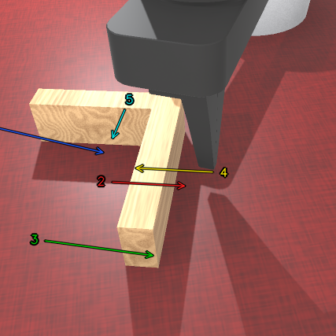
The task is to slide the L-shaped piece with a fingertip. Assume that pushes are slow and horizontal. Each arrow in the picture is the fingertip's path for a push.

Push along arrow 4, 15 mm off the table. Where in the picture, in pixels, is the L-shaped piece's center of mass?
(130, 146)

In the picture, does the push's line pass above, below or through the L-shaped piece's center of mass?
Below it

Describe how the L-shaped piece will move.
It slides, and turns clockwise by about 15° (seen from above).
